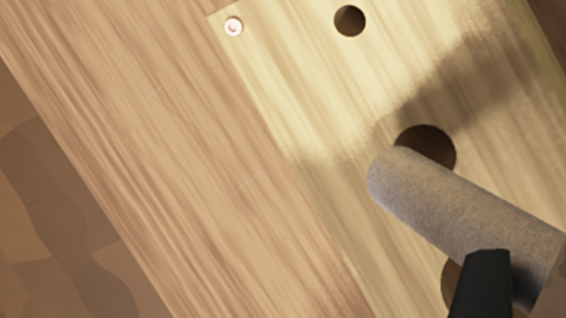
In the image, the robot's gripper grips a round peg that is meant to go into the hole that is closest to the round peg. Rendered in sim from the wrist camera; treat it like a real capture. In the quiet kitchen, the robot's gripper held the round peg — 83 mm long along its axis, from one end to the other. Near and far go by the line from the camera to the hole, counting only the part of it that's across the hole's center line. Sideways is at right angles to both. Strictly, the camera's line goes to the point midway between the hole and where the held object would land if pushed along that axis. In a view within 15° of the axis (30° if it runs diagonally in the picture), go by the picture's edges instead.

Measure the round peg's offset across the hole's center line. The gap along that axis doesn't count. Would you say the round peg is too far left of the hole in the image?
Yes

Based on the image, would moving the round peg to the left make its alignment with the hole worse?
Yes

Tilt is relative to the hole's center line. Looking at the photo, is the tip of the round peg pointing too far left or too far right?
It's pointing too far left.

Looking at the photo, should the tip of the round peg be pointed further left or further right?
It should be pointed further right.

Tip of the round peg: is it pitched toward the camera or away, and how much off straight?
Away, 17°

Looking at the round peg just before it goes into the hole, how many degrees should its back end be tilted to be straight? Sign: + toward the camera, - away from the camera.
-17°

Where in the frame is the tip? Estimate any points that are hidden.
[392, 174]

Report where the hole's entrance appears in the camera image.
[423, 156]

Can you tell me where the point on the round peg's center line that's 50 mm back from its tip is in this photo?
[517, 255]

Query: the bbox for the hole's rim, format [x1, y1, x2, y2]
[391, 125, 456, 187]

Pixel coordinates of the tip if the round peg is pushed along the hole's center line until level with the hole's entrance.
[400, 154]
